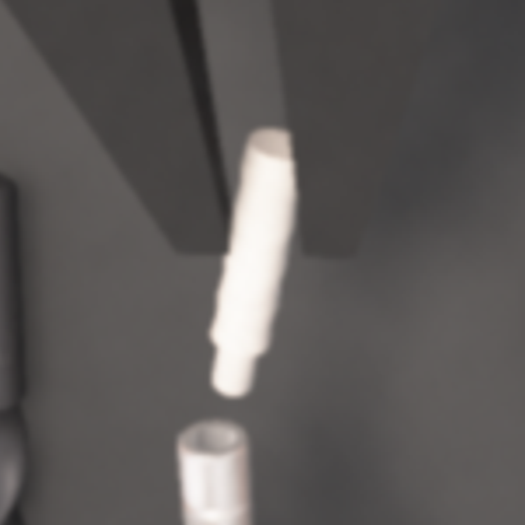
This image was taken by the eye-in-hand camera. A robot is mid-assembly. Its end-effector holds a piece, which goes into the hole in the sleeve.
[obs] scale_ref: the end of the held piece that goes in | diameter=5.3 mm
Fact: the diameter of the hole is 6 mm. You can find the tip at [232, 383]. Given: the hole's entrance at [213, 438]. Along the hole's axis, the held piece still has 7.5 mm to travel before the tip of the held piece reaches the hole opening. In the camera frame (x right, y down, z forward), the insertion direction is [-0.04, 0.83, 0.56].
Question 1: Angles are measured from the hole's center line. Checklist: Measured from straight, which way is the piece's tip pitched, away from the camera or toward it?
The tip is pitched 8° away from the camera.
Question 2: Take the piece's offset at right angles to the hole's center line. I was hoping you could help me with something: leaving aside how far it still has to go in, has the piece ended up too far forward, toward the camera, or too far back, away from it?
back
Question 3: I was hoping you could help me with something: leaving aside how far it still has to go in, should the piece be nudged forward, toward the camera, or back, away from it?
forward
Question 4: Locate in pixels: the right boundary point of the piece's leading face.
[251, 385]
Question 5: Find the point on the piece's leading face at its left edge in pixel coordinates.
[212, 381]
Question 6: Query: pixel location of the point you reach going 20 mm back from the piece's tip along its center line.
[255, 261]
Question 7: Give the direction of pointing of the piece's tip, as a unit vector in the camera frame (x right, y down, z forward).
[-0.25, 0.74, 0.62]
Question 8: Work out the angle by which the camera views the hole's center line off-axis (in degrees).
56°
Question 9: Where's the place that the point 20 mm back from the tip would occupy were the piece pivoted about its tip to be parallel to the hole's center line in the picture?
[224, 249]
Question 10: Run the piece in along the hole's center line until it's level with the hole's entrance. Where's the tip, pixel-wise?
[234, 429]
